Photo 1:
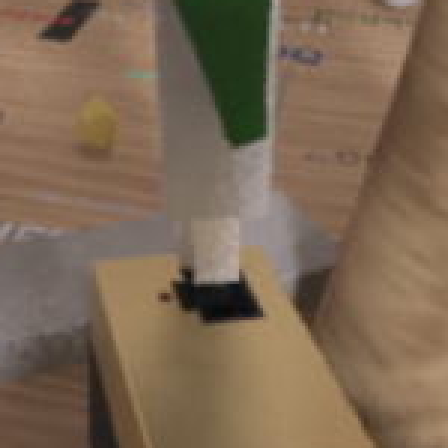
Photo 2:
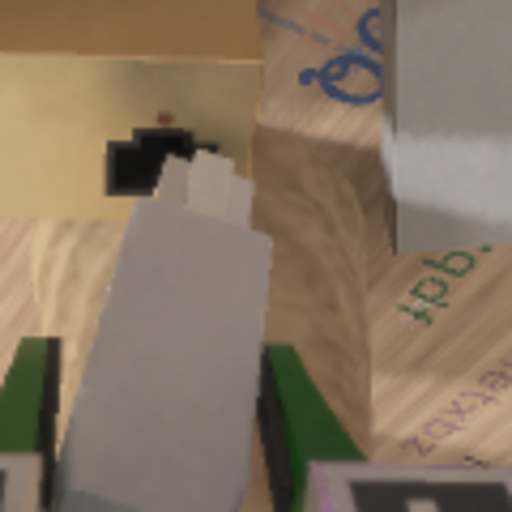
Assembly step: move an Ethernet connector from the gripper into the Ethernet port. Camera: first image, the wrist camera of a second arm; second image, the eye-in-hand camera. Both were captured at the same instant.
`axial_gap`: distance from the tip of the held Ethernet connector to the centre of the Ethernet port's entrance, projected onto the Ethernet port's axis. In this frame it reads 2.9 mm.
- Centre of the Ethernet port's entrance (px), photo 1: (221, 292)
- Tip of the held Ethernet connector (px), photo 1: (213, 255)
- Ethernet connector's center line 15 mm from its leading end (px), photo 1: (213, 182)
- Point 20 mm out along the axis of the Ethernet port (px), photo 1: (231, 176)
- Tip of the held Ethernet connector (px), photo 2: (204, 187)
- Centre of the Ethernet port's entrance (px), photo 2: (160, 169)
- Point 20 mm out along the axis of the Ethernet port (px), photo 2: (165, 284)
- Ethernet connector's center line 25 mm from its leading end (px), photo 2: (178, 316)
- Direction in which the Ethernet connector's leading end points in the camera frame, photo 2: [0.19, -0.48, 0.86]
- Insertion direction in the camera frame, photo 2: [0.01, -0.60, 0.80]
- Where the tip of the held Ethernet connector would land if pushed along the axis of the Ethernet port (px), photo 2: (202, 171)
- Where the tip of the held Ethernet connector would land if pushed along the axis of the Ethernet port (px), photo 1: (212, 271)
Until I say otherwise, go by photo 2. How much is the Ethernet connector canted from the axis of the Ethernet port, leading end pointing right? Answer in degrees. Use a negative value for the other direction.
10
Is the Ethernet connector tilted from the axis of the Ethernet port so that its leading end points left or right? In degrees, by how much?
Right, 10 degrees
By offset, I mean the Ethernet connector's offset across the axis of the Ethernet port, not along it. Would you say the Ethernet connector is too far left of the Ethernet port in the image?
No
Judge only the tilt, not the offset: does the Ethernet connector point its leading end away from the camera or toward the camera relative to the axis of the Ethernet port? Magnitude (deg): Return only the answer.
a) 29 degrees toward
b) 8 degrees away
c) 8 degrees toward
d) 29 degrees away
b
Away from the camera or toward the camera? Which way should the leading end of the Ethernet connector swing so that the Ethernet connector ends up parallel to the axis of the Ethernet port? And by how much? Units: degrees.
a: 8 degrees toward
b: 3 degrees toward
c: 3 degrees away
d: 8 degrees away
a
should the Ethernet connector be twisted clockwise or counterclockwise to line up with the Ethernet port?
counterclockwise
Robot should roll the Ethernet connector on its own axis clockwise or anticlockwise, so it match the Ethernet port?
anticlockwise
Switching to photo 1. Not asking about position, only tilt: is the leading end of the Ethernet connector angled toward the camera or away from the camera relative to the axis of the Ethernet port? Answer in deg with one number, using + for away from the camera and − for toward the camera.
12
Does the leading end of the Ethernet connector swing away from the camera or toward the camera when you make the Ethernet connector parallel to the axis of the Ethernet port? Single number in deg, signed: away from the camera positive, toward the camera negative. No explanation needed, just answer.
-12
